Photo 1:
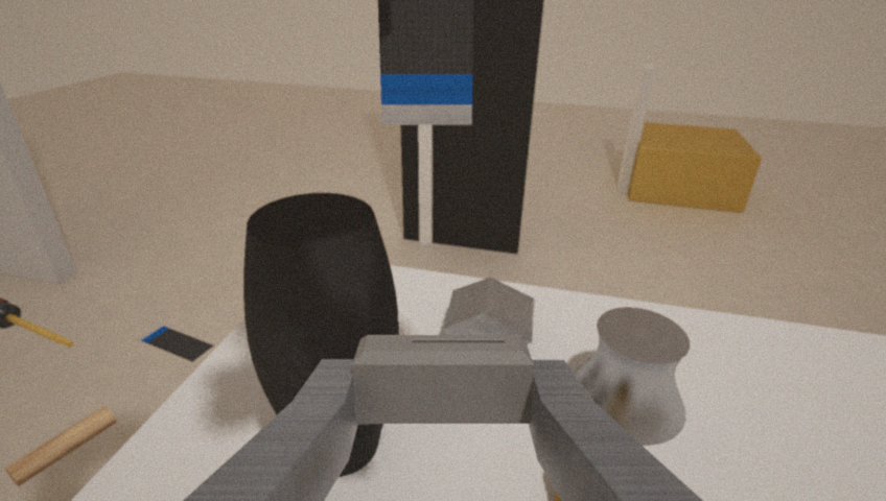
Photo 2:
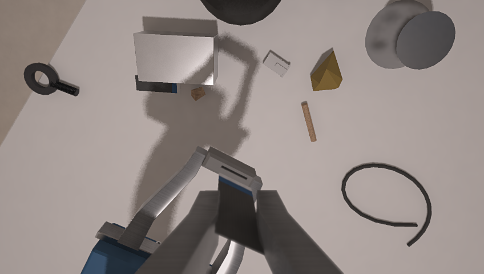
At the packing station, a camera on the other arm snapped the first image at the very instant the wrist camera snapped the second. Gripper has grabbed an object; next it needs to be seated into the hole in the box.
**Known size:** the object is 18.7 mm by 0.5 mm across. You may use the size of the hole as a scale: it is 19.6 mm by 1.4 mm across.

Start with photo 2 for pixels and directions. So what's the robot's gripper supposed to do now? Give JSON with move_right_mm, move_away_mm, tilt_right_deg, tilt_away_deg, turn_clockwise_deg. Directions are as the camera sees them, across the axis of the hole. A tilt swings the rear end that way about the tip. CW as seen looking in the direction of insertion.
{"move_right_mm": -0.2, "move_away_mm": 12.5, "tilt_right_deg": 0, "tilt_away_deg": 0, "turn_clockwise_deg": 0}
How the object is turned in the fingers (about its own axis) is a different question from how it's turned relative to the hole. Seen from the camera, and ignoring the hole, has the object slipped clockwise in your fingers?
Yes
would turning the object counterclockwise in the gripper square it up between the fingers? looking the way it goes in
yes
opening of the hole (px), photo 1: (457, 340)
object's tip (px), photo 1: (426, 124)
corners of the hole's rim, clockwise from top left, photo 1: (412, 339), (503, 339), (504, 342), (412, 342)
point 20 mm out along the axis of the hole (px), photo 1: (458, 251)
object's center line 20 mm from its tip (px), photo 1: (425, 20)
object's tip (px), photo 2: (235, 180)
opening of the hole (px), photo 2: (234, 172)
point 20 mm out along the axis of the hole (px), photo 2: (235, 184)
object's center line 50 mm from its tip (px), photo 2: (239, 237)
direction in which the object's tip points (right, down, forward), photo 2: [-0.05, -0.23, 0.97]
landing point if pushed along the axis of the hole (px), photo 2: (233, 155)
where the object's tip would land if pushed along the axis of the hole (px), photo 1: (428, 319)
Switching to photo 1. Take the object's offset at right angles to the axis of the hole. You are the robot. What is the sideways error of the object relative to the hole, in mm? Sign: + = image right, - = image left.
-6.6 mm
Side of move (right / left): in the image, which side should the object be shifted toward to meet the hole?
Right
